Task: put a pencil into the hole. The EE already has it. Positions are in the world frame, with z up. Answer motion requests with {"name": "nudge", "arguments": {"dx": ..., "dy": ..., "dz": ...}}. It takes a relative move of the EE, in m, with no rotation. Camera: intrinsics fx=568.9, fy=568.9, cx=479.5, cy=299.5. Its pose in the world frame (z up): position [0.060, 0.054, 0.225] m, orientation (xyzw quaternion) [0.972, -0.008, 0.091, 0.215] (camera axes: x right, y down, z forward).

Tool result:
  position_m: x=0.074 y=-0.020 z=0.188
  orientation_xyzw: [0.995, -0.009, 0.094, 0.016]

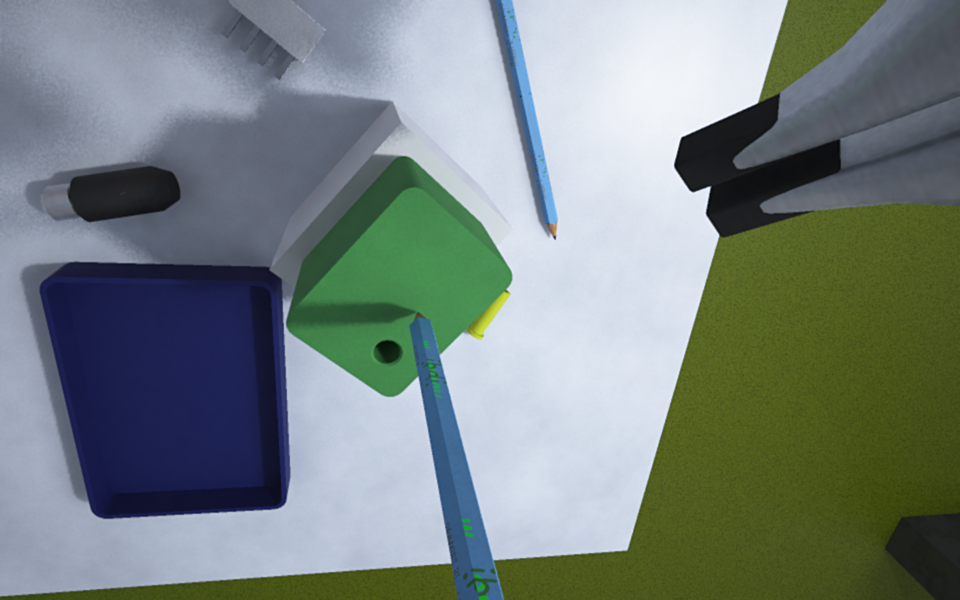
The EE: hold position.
{"name": "nudge", "arguments": {"dx": 0.000, "dy": 0.000, "dz": 0.000}}

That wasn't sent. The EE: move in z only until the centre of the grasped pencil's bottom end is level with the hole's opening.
{"name": "nudge", "arguments": {"dx": 0.000, "dy": 0.000, "dz": -0.001}}
